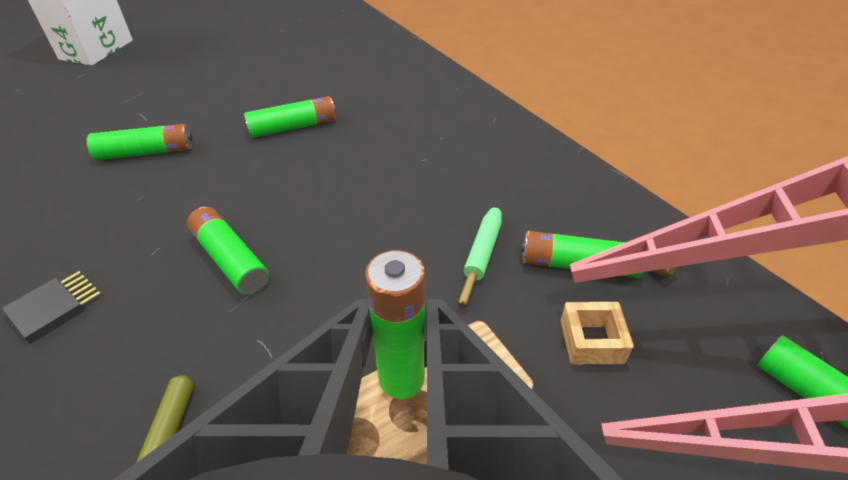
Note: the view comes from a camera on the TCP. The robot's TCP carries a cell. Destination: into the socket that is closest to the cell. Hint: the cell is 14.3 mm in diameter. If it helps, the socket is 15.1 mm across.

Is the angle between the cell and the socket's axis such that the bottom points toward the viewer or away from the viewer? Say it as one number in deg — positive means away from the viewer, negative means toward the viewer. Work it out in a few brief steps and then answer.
If it were straight, the cell would be seen about 31° from end-on
It's seen about 31° from end-on
Its tail end leans 31 - 31 = 0°
So: 0
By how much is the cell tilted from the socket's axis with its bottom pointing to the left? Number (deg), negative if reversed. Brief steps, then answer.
Bottom at (401, 378)
50 mm back along its center line: (394, 270)
If it were straight, that would be at (395, 270)
The difference has a component of 0.2 px to the left
At about 4.13 px/mm, that's 0.2 / 4.13 = 0.0 mm
Its tail end leans asin(0.0 / 50) = 0° that way
So: 0
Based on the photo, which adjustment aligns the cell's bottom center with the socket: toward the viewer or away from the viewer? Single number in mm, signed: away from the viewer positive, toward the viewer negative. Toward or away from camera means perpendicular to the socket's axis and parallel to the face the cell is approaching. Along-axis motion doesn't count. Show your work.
Bottom at (401, 378), socket at (412, 409)
Gap along the axis ≈ 10.1 mm
Pushed straight in, it lands at (402, 394)
Its miss has a component of 15.4 px away from the viewer
Scale that way ≈ 2.89 px/mm
Offset = 15.4 / 2.89 = 5.3 mm
So: -5.3
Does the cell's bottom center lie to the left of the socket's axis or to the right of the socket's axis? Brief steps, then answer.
Bottom at (401, 378), socket at (412, 409)
Gap along the axis ≈ 10.1 mm
Pushed straight in, it lands at (402, 394)
Its miss has a component of 9.2 px to the left
Scale that way ≈ 3.14 px/mm
Offset = 9.2 / 3.14 = 2.9 mm
So: Left
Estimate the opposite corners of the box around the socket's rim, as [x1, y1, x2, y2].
[388, 388, 436, 432]
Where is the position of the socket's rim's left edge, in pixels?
(388, 411)
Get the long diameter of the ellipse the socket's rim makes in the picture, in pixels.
48
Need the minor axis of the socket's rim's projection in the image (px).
44
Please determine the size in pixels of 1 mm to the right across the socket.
3.2
